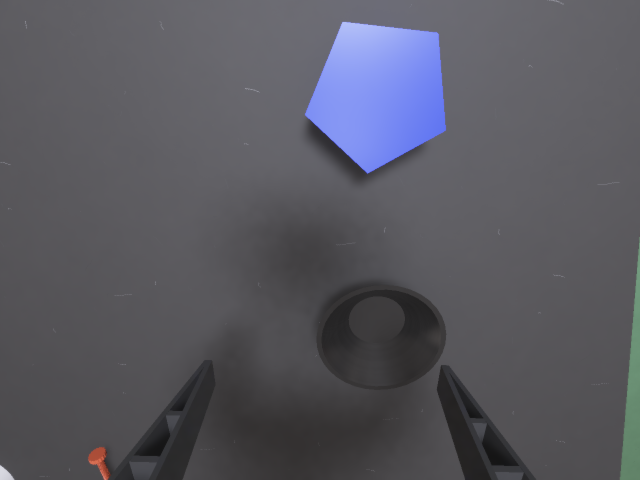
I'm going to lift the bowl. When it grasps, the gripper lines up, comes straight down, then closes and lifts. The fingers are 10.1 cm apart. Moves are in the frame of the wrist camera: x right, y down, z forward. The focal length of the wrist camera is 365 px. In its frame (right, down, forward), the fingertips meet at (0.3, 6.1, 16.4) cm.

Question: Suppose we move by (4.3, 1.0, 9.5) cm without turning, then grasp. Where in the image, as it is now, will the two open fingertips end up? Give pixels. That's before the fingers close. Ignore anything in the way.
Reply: (312, 338) and (455, 340)

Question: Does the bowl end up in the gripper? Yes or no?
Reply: Yes

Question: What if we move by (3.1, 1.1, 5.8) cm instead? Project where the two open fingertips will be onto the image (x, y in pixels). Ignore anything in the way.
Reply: (292, 356) and (458, 360)

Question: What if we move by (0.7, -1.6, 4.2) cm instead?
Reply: (247, 317) and (426, 320)

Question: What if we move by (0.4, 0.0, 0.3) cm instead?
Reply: (225, 369) and (445, 374)

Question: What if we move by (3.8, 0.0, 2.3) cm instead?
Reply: (300, 356) and (498, 360)
